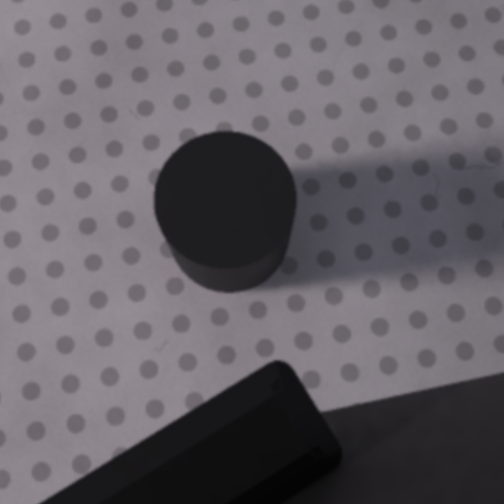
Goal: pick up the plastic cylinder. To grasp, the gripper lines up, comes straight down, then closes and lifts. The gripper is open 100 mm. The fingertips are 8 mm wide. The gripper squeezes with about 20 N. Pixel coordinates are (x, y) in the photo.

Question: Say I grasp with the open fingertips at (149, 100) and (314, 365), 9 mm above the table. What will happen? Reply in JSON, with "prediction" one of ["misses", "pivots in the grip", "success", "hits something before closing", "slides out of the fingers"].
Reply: {"prediction": "success"}
